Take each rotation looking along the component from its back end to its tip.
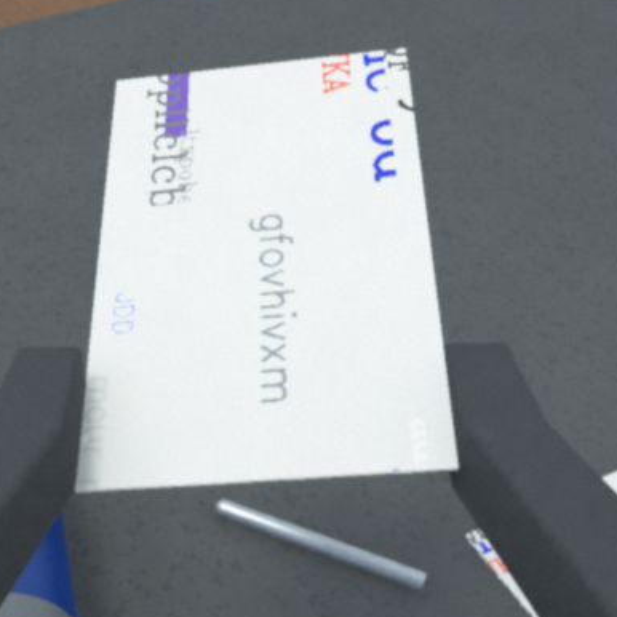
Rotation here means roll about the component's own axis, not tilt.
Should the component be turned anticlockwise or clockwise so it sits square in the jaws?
Clockwise
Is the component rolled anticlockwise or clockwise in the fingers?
Anticlockwise
